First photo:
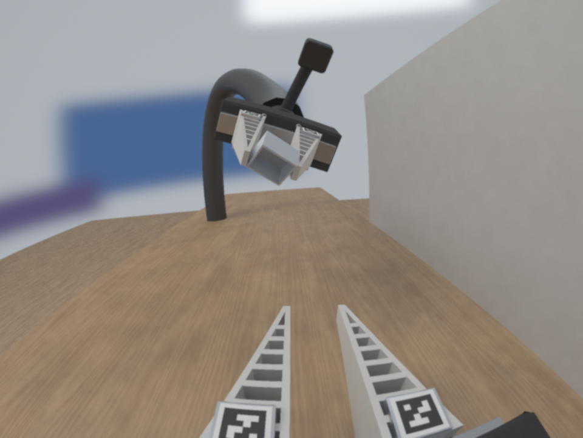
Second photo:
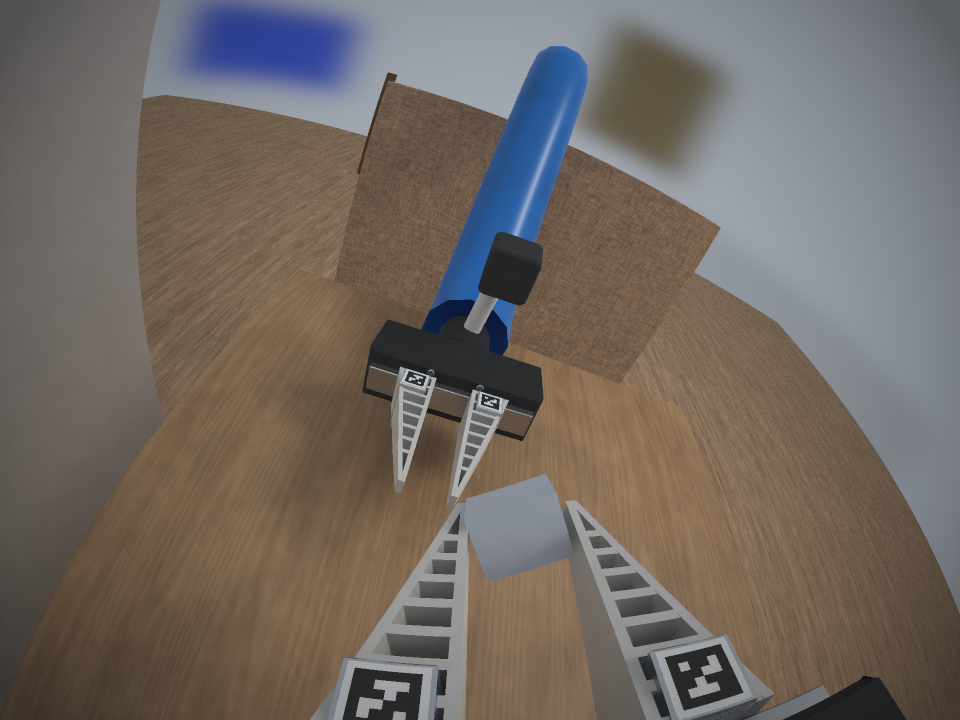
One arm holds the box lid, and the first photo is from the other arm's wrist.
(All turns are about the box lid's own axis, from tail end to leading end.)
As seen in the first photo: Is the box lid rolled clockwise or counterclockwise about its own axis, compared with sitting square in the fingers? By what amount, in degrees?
Clockwise, 18.1 degrees
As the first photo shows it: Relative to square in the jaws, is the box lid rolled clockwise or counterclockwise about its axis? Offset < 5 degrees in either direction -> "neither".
Clockwise
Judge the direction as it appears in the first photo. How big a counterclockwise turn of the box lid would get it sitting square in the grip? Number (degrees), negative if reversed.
18.1
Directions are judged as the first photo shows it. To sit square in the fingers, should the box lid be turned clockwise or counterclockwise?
Counterclockwise
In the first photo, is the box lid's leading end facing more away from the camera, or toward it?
Toward
